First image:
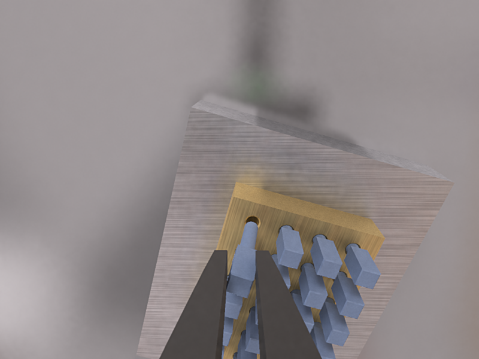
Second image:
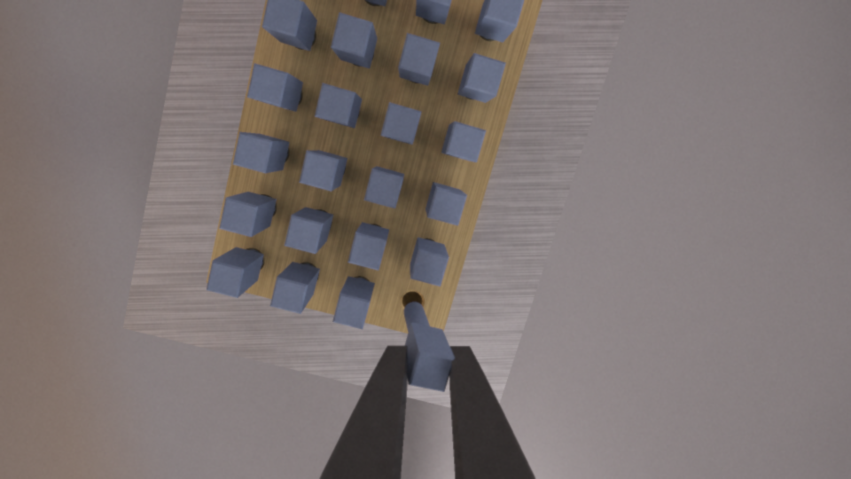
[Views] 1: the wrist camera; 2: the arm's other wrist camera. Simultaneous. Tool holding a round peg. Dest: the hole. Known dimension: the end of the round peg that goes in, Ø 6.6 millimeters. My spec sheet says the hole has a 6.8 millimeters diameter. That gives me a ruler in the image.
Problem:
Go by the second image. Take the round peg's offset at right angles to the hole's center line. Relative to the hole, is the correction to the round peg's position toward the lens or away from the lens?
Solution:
Toward the lens
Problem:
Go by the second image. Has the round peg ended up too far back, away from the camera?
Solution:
Yes
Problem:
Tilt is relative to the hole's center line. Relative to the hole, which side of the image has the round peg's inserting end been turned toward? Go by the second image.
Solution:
Left
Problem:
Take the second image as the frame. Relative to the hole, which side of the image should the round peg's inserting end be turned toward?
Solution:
Right
